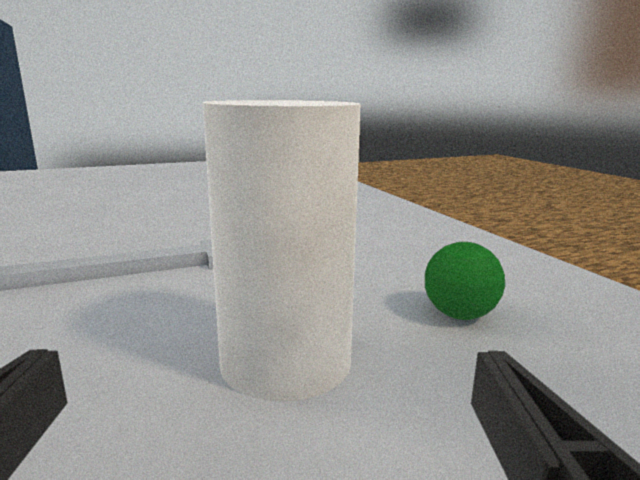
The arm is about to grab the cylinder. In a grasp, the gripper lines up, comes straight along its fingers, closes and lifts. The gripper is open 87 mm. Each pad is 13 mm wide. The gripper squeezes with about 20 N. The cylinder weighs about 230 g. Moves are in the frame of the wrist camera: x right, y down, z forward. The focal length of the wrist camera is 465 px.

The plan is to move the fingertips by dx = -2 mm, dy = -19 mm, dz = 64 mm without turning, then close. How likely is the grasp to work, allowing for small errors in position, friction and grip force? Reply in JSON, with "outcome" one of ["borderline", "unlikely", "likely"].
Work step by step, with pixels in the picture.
Open fingertips: [158, 269] and [407, 271]
Their height above the table: 51 mm
Way in: clear.
The fingers overlap it by 5 mm from their tips.
They meet a corner or a slope.
That's too steep for friction to hold.
Answer: {"outcome": "unlikely"}
